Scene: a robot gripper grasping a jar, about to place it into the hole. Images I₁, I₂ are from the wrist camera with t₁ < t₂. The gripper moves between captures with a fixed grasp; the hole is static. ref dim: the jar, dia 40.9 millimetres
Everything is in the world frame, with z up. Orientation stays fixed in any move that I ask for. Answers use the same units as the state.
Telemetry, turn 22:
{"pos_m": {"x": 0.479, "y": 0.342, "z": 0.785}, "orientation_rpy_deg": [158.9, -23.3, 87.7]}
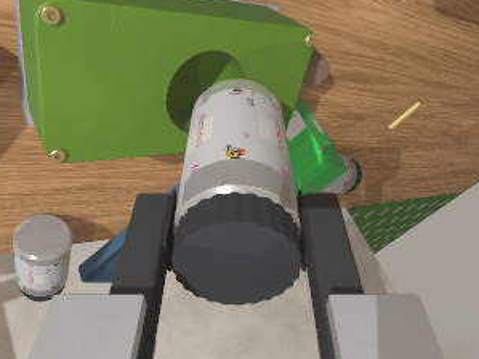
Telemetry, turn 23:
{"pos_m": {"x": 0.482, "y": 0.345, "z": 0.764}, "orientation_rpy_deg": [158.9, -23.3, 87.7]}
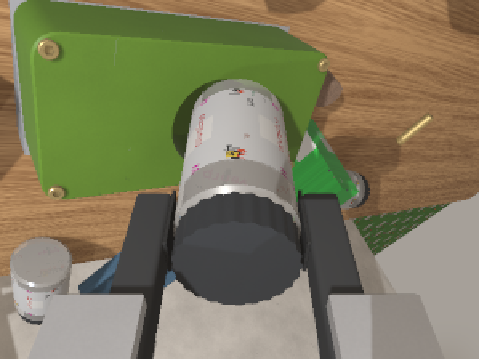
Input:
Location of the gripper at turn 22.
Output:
{"x": 0.479, "y": 0.342, "z": 0.785}
